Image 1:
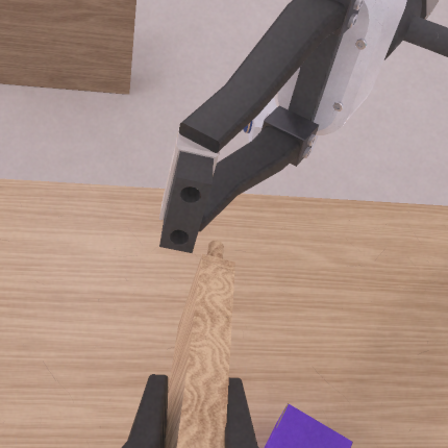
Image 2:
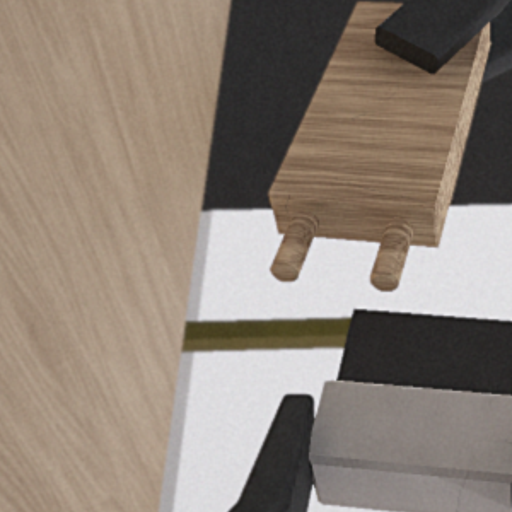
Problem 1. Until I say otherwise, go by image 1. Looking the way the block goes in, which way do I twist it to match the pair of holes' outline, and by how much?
Counterclockwise, 2°
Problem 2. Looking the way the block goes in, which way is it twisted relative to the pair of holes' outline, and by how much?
Clockwise, 2°
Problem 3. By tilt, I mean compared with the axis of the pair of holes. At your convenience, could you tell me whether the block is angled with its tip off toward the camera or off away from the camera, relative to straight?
Away
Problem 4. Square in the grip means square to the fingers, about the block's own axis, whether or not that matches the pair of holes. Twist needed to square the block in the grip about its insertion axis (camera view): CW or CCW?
CCW
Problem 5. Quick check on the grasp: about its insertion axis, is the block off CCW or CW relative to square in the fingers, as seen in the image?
CW
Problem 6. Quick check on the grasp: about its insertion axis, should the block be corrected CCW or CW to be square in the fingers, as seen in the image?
CCW
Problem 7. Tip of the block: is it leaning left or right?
Right.
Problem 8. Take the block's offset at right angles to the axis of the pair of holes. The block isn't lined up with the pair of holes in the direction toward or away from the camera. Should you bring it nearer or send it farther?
Nearer
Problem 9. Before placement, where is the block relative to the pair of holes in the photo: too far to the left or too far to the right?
It's too far to the right.
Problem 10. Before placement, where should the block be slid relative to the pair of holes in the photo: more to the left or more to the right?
It should be slid more to the left.
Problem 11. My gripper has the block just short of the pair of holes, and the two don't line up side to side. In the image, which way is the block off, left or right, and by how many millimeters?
Right, 9.4 mm
